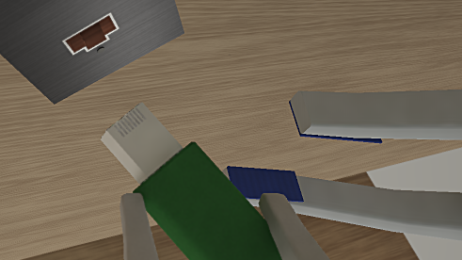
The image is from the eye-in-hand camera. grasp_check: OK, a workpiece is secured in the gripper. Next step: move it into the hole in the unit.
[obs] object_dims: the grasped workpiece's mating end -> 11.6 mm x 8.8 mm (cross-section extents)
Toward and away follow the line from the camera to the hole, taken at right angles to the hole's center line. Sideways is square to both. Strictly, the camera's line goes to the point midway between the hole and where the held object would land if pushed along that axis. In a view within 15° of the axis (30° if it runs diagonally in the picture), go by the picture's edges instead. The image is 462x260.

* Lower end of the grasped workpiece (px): (120, 120)
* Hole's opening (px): (90, 34)
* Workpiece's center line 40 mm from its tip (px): (232, 247)
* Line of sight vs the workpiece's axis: 84°
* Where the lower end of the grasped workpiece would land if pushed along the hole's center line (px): (86, 46)
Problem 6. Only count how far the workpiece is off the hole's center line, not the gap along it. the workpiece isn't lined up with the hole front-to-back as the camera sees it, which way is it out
back, away from the camera
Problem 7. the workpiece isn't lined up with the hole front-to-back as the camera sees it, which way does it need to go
forward, toward the camera
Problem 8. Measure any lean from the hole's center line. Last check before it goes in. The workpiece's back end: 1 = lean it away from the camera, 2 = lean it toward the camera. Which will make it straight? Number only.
2
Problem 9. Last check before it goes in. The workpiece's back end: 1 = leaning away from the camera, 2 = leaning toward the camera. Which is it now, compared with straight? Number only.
1
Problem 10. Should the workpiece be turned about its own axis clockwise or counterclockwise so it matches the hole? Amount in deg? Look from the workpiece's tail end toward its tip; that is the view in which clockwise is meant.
Counterclockwise, 26°
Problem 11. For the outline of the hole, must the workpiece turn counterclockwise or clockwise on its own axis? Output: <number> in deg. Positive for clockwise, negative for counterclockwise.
-26
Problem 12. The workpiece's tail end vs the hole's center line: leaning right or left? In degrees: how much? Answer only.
Right, 17°
